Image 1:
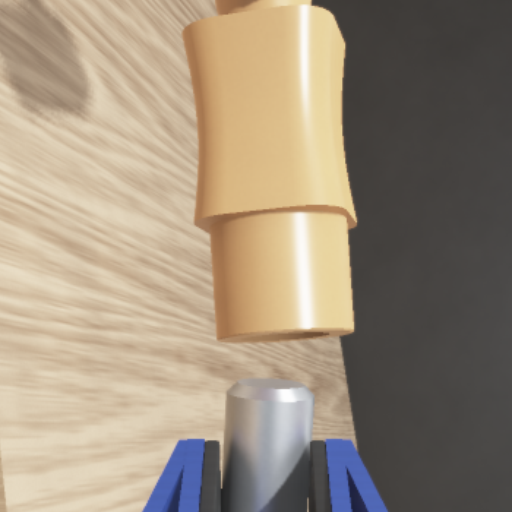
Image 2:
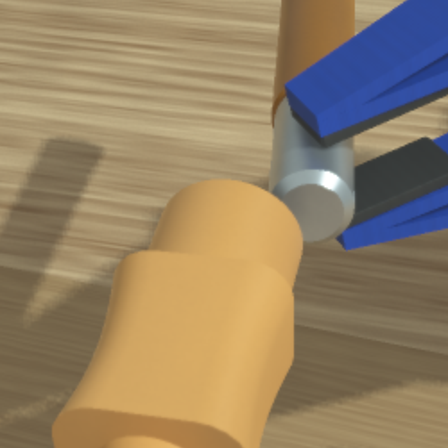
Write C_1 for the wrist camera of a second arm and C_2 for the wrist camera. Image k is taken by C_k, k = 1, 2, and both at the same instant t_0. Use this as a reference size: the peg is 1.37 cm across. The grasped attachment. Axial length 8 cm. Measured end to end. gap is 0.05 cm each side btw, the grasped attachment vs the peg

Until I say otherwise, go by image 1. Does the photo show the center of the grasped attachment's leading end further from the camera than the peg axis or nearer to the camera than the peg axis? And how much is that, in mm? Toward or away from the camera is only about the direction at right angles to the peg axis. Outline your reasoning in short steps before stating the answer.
Image 1: leading end at (285, 336), peg at (271, 383)
Image 2: leading end at (230, 236), peg at (310, 213)
Let g be the gap along the axis, d the offset away from image 1's camera, and s the offset to the right in image 1
s ≈ 1.8 mm
In image 1 it looks 7.7 mm out along the axis: 0.99 g + 0.15 d = 7.7
In image 2 it looks -12.1 mm across the axis (right is positive): -0.98 d - 0.2 s = -12.1
Solving: g = 6.0 mm, d = 12.0 mm
=> 12.0 mm further
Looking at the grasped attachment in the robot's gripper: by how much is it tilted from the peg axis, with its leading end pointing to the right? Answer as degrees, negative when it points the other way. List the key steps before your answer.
Leading end at (285, 336)
50 mm back along its center line: (265, 35)
If it were straight, that would be at (303, 19)
The difference has a component of 37.9 px to the left
At about 6.21 px/mm, that's 37.9 / 6.21 = 6.1 mm
Its tail end leans asin(6.1 / 50) = 7° that way, so its leading end points to the right
=> 7
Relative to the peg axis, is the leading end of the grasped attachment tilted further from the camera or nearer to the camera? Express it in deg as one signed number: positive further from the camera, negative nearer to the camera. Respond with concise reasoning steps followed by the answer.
If it were straight, the grasped attachment would be seen about 84° from end-on
It's seen about 94° from end-on
Its tail end leans 94 - 84 = 10° further from the camera, so its leading end points nearer to the camera
=> -10
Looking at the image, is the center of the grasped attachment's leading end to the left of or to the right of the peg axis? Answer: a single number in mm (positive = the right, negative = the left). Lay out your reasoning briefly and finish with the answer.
Leading end at (285, 336), peg at (271, 383)
Gap along the axis ≈ 6.0 mm
Pushed straight on, it lands at (283, 373)
Its miss has a component of 11.5 px to the right
Scale that way ≈ 6.27 px/mm
Offset = 11.5 / 6.27 = 1.8 mm
=> 1.8
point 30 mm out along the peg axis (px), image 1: (282, 184)
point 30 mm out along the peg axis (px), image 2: (306, 323)
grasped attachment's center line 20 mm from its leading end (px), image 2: (201, 324)
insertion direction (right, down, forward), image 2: [0.15, -0.66, 0.74]
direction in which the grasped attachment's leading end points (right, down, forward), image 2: [0.28, -0.75, 0.59]
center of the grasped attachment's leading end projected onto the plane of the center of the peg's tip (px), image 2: (233, 216)
